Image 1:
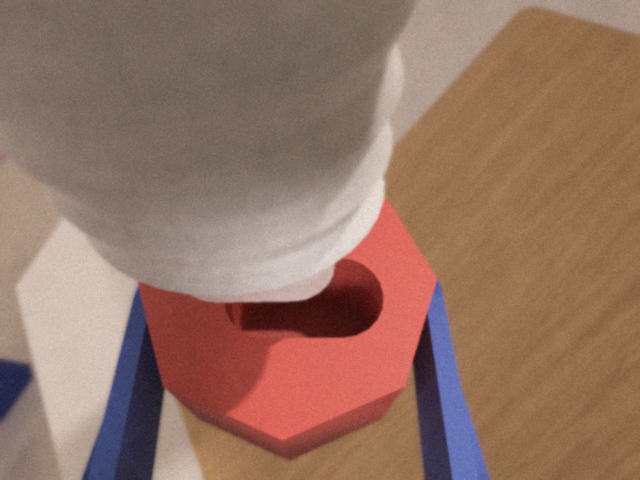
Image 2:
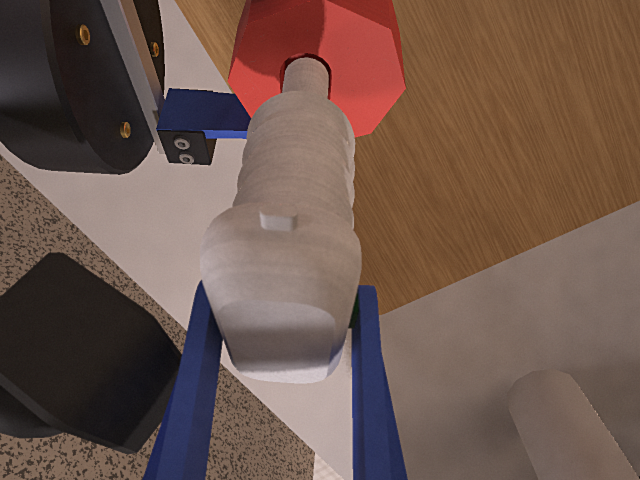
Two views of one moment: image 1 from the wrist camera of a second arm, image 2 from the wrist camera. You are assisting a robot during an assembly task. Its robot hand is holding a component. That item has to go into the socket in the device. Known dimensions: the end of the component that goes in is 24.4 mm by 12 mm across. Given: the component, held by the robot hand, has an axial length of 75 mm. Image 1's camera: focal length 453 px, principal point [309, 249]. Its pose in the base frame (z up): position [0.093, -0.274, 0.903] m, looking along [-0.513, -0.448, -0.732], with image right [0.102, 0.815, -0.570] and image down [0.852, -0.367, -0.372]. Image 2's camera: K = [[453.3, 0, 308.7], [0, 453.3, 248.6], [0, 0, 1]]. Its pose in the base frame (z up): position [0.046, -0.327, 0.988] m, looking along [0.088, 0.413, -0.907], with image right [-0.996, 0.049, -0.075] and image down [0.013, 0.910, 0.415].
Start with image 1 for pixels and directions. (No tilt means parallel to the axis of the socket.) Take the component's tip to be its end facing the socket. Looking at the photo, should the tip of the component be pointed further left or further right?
It should be pointed further left.
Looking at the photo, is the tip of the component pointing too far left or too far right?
It's pointing too far right.
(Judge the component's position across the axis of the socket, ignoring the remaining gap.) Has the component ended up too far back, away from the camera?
Yes
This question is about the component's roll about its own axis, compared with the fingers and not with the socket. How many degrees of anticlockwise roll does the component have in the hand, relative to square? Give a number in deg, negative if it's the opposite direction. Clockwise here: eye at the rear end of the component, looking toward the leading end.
0
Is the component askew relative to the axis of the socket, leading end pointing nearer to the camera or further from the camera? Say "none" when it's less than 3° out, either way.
none
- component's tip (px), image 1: [257, 268]
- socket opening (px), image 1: [303, 295]
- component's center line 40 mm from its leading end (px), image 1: [186, 47]
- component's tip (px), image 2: [306, 94]
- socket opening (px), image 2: [305, 92]
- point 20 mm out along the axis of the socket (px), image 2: [302, 141]
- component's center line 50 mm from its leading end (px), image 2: [291, 241]
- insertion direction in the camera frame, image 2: [0.03, -0.86, 0.51]
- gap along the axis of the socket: 9 mm
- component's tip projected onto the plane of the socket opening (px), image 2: [307, 73]
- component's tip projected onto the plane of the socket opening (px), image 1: [262, 293]
